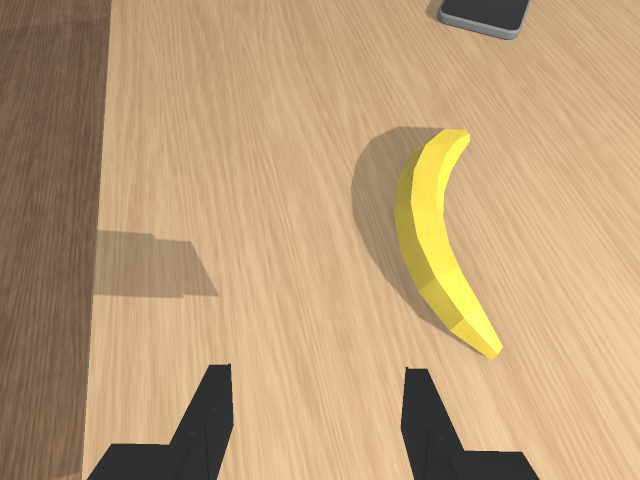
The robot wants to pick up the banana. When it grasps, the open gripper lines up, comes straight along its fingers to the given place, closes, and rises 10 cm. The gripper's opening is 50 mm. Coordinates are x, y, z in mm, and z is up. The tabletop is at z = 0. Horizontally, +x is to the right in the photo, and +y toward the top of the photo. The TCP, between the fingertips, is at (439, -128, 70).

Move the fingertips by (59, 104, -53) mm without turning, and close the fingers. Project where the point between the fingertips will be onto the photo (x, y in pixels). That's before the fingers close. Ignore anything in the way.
(424, 208)

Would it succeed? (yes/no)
yes

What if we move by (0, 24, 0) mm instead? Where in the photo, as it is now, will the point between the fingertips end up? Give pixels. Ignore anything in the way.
(317, 317)

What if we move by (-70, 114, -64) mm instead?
(198, 204)
